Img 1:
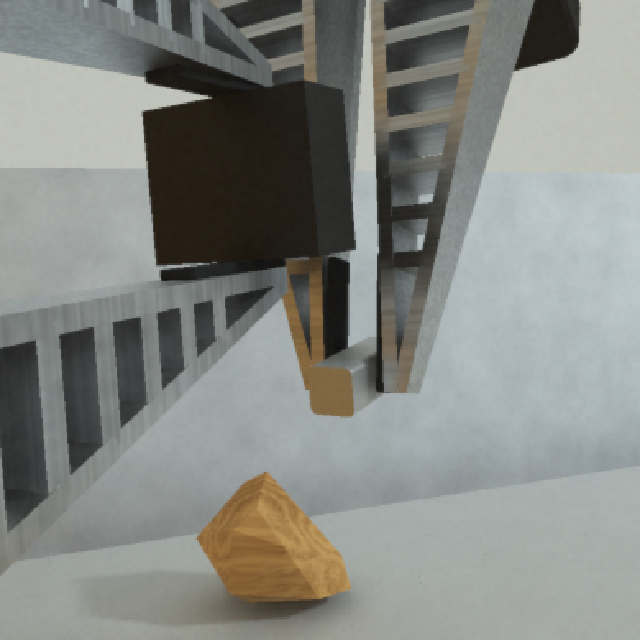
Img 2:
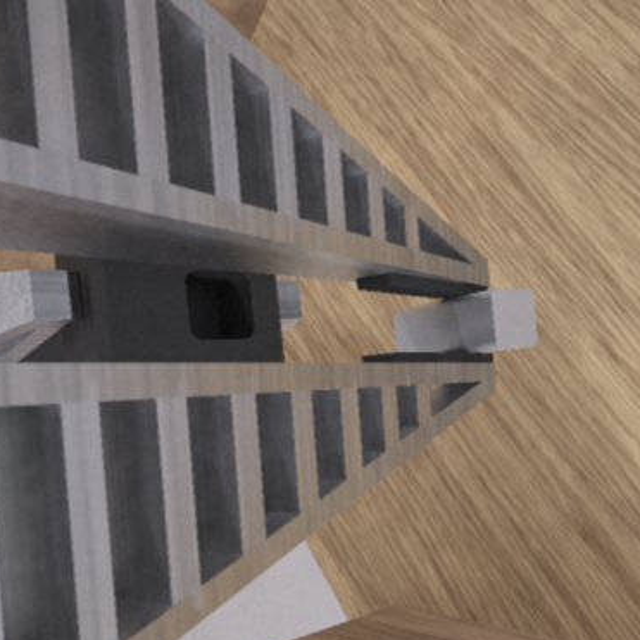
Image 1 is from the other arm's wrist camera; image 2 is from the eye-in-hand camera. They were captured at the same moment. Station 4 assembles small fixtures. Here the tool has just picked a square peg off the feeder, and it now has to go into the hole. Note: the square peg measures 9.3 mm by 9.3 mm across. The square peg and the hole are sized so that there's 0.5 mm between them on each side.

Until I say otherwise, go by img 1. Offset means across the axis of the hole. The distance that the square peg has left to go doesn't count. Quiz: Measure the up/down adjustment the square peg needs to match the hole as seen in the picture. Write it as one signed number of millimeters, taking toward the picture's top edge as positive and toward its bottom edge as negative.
+37.0 mm
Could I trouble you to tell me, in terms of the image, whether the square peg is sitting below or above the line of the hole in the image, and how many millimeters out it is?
Below, 37.0 mm
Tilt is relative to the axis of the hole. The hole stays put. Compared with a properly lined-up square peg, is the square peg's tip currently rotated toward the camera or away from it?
The tip is rotated 2° away from the camera.
